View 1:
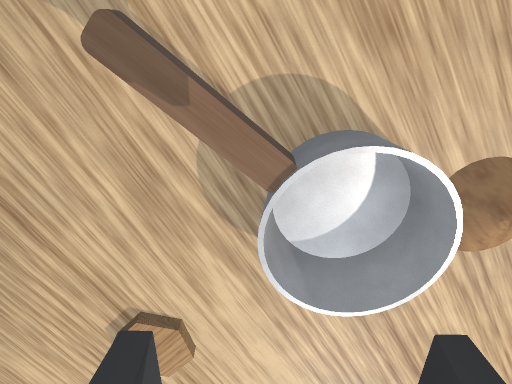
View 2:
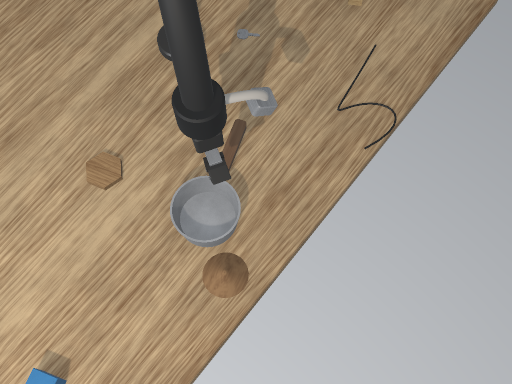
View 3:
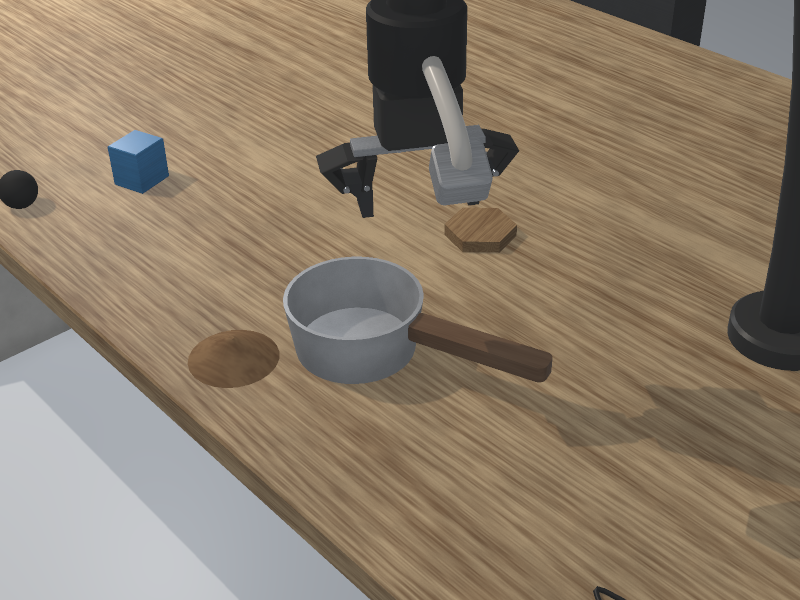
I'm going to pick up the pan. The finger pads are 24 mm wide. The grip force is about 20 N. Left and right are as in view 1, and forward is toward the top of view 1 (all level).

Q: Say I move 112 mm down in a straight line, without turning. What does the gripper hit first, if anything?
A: Nothing
